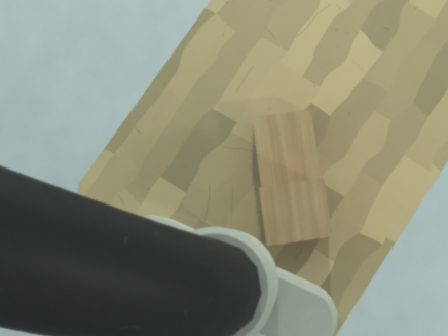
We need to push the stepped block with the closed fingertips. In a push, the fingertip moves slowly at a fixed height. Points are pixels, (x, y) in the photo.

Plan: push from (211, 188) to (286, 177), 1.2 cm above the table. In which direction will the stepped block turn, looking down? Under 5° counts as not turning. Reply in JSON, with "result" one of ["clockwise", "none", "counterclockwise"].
{"result": "clockwise"}
